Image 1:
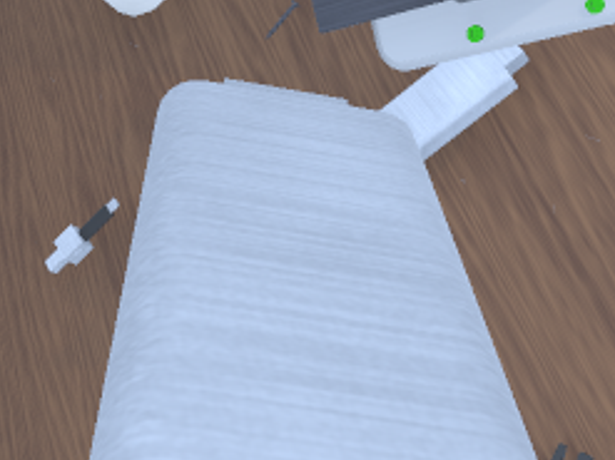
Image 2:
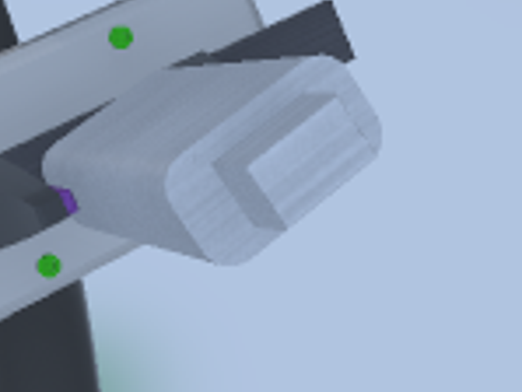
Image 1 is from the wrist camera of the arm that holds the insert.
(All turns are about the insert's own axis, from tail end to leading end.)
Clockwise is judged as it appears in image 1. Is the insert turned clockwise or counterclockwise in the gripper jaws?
Clockwise
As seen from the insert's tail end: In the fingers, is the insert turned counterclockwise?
No
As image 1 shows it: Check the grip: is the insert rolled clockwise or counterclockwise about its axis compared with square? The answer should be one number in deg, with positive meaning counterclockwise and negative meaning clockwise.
-10.6
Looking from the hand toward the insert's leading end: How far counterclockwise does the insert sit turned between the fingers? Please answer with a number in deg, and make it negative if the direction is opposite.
-10.6
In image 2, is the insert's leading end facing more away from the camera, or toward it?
Toward
